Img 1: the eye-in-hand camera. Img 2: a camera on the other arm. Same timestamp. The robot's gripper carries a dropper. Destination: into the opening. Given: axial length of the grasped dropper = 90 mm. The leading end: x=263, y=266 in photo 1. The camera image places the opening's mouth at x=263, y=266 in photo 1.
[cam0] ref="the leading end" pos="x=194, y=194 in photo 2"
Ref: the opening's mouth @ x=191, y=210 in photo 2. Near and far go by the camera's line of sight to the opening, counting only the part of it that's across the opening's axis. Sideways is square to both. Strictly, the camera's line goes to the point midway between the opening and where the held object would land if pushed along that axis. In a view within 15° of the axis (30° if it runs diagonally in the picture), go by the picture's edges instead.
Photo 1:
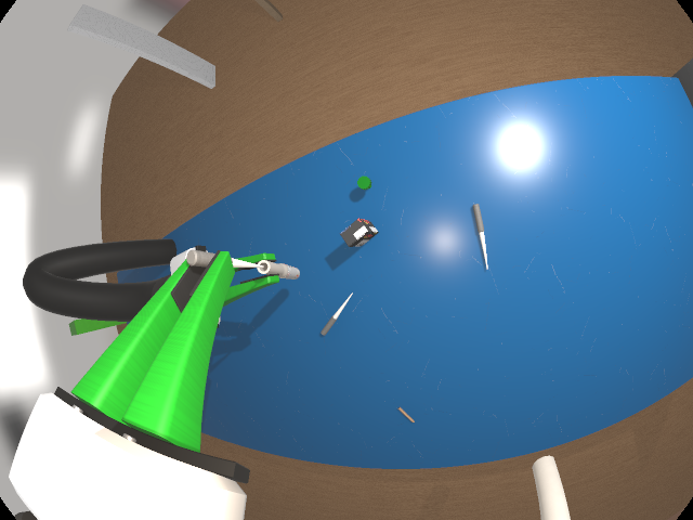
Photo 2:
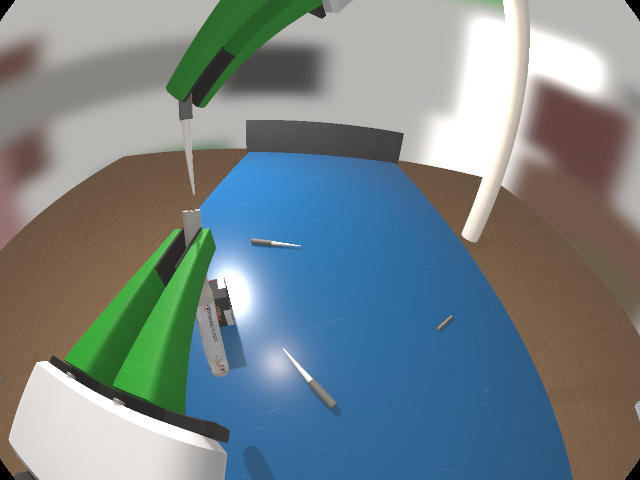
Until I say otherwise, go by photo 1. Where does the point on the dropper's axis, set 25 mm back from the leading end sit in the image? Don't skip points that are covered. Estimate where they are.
x=248, y=264
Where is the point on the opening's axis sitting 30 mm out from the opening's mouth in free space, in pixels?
x=252, y=264
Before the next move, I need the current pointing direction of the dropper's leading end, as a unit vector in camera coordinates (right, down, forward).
[0.19, 0.08, 0.98]
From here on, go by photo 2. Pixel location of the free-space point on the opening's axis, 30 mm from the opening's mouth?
x=189, y=167
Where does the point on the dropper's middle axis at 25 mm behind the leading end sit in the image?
x=189, y=158
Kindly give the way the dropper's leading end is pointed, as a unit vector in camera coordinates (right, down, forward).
[0.03, 0.92, 0.39]
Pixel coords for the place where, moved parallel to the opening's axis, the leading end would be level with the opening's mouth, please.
x=195, y=210
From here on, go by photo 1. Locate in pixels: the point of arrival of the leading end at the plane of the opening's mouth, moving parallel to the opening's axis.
x=266, y=267
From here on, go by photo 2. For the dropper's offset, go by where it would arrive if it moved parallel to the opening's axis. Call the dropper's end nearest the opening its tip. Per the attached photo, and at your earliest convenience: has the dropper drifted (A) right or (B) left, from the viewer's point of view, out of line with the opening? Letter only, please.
A
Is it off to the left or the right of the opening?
right
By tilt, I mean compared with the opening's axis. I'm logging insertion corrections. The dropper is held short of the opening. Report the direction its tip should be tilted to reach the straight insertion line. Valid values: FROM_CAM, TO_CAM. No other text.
TO_CAM
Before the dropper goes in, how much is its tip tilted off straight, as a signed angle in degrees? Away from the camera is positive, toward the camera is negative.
+8.3°
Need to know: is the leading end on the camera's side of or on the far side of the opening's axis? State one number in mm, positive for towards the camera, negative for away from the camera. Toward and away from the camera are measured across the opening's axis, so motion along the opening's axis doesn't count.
-2.1
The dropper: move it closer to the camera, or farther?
Closer
